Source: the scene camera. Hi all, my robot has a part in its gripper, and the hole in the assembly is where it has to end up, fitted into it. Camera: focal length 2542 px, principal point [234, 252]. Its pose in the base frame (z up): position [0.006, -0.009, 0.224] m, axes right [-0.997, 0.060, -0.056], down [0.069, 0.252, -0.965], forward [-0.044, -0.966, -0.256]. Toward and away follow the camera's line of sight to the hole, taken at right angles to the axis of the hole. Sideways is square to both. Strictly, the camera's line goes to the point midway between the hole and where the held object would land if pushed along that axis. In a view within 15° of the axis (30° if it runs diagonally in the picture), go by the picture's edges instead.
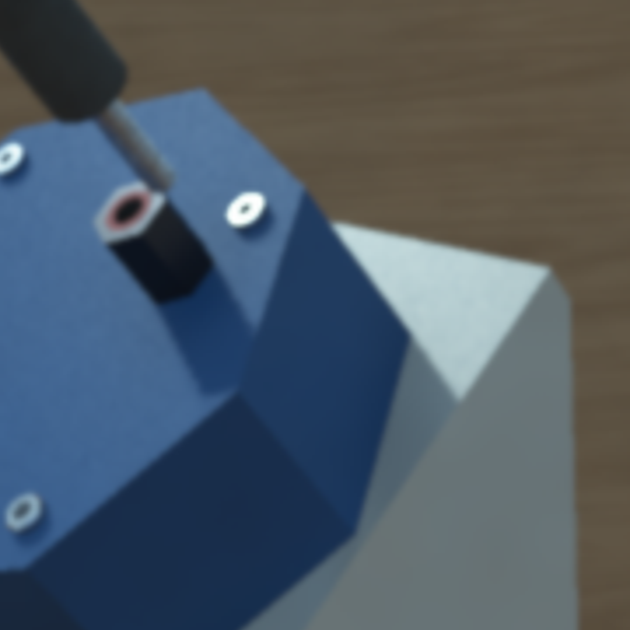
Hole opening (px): [128, 210]
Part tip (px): [164, 185]
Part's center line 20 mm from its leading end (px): [80, 79]
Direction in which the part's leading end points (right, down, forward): [0.48, 0.61, 0.63]
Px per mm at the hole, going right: 8.0
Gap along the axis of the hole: 1.8 mm
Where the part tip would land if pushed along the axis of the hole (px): [172, 194]

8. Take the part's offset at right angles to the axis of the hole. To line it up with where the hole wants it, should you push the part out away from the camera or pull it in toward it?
Push out

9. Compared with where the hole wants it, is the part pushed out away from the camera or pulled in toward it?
Pulled in

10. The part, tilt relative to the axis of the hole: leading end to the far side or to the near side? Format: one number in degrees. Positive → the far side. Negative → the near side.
3

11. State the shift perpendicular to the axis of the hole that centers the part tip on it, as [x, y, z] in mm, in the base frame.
[5.5, -2.4, -2.2]

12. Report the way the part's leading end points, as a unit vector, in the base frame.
[-0.46, -0.43, -0.78]

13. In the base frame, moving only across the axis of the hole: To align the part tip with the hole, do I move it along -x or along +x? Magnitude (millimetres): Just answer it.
5.5 mm +x

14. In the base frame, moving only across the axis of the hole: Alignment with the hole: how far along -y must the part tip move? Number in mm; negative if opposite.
2.4
